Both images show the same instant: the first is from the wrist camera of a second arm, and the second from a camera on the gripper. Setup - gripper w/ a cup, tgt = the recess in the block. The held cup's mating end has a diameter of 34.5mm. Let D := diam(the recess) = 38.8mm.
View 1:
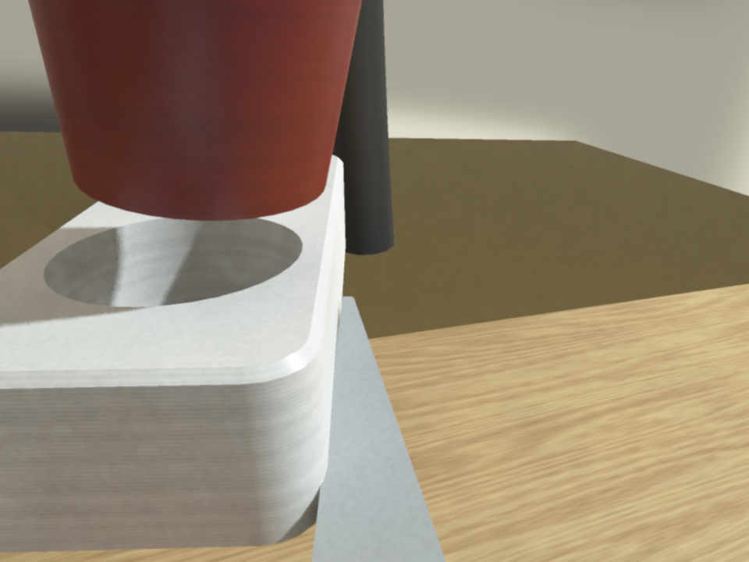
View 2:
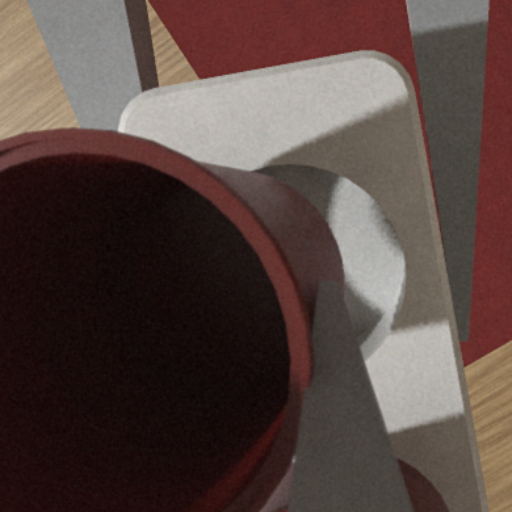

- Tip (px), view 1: (206, 172)
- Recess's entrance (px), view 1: (180, 251)
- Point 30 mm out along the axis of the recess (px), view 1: (149, 49)
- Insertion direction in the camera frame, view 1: [0.00, 0.91, 0.41]
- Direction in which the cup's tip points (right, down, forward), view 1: [-0.12, 0.87, 0.47]
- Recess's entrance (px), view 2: (292, 277)
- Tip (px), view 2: (236, 279)
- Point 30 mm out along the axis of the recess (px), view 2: (270, 321)
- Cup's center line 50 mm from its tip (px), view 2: (96, 354)
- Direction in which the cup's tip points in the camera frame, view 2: [0.11, -0.15, 0.98]
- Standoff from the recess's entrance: 14 mm
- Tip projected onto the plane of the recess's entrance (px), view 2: (249, 262)
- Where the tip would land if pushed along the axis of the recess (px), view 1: (217, 260)
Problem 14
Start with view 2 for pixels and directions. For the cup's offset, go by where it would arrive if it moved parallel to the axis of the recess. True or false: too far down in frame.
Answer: False
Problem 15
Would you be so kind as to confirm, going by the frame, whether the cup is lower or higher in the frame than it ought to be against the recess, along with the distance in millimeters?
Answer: Higher, 3 mm
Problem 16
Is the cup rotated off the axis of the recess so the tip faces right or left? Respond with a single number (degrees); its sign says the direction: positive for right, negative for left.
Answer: 7.8
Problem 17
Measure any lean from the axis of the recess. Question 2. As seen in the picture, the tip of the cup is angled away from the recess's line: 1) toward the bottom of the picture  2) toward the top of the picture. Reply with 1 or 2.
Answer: 1
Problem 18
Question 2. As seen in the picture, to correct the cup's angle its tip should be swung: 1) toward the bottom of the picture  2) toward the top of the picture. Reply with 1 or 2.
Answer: 2
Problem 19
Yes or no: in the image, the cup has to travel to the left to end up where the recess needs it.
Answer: No
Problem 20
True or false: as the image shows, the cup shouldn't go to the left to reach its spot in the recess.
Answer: True
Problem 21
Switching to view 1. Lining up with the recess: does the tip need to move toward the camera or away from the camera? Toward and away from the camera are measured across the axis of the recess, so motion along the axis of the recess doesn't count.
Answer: Away
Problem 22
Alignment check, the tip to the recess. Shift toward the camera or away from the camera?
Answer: Away
